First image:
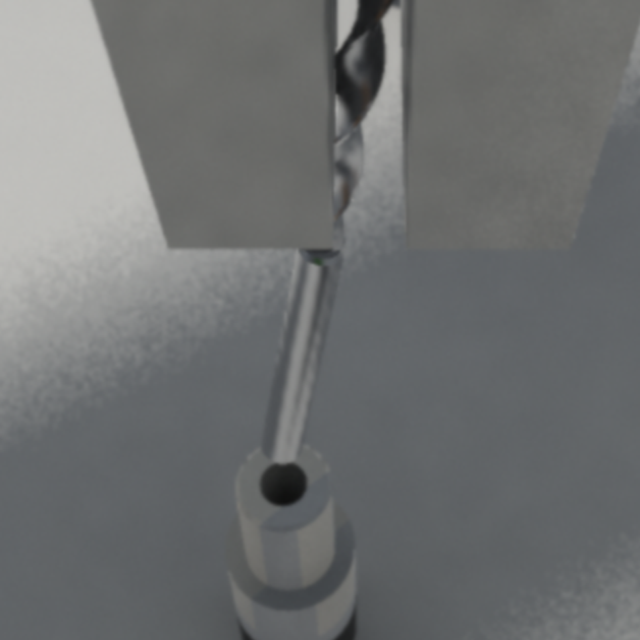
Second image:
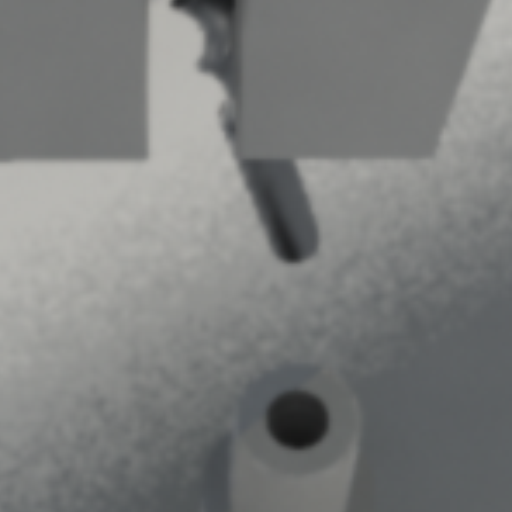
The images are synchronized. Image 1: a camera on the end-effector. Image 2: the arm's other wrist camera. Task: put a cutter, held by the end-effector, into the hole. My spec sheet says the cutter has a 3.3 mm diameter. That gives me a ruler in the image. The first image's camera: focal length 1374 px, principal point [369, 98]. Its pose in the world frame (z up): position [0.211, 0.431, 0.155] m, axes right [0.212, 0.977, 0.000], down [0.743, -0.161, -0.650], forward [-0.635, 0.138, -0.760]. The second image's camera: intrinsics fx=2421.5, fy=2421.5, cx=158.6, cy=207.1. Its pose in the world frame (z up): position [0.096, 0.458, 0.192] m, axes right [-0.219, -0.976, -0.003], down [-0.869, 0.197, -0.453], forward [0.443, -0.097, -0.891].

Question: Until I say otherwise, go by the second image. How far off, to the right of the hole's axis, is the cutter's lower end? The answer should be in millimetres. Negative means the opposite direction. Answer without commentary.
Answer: -1.6
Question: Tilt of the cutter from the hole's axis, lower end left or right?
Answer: Right
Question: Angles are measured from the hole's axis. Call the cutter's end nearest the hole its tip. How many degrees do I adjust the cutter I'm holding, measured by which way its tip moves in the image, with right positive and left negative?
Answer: -8°
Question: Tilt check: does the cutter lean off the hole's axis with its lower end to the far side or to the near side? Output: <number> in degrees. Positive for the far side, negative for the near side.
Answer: 10
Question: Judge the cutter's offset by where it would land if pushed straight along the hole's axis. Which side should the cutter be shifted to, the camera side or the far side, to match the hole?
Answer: The camera side, 5.0 mm.
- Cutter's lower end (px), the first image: [281, 448]
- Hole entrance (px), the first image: [283, 483]
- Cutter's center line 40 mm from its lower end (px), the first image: [358, 63]
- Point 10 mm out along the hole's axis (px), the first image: [278, 433]
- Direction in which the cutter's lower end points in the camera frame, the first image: [-0.16, 0.75, 0.64]
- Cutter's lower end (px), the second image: [294, 239]
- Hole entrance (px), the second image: [297, 419]
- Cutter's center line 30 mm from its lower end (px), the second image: [231, 72]
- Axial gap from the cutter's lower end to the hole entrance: 17.6 mm
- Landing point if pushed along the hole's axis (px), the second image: [283, 350]
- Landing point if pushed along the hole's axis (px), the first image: [290, 538]
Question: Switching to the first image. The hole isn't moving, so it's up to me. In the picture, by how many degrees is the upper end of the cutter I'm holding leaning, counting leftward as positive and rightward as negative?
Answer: -10°
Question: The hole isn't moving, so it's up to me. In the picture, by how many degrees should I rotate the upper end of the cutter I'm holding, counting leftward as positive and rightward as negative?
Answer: 10°
